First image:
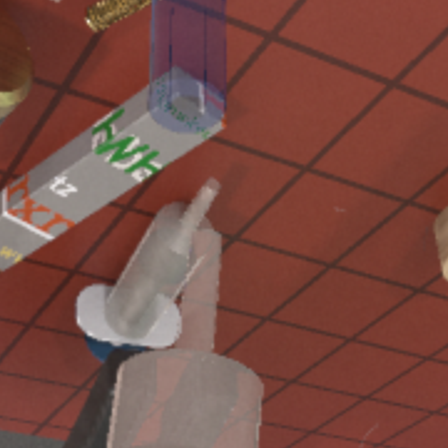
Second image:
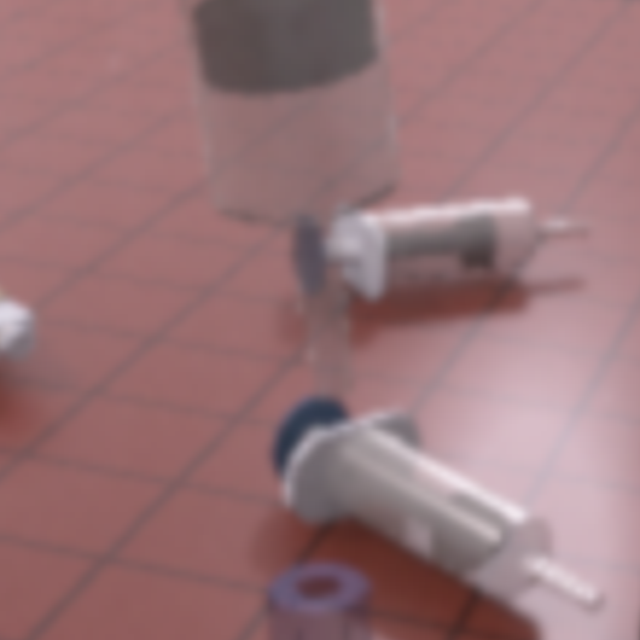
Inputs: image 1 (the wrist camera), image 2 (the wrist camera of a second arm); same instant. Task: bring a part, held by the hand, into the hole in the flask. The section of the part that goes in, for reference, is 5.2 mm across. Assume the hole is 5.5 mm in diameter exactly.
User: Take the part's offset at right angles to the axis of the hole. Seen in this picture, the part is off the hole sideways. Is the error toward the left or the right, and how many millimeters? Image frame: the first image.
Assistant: Toward the right, 3.0 mm

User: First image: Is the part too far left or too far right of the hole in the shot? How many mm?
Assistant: Right, 3.0 mm

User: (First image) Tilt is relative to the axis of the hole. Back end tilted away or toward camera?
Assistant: away

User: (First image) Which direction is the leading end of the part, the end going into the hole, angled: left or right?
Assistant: right
